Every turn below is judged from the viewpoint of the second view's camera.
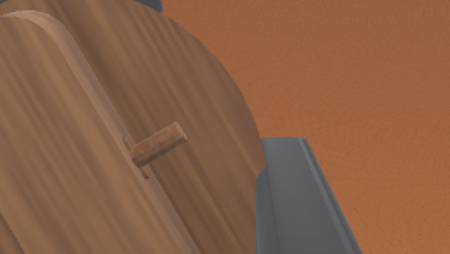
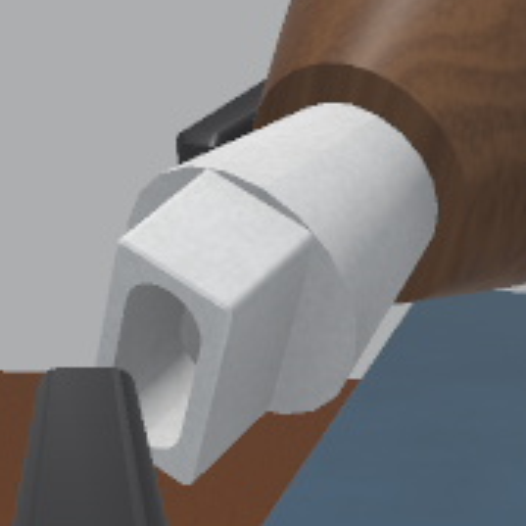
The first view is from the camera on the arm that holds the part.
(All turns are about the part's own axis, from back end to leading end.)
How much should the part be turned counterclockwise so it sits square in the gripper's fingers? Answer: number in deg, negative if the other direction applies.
30
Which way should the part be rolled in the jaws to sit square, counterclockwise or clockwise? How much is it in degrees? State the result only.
30° counterclockwise
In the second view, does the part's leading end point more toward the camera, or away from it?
toward
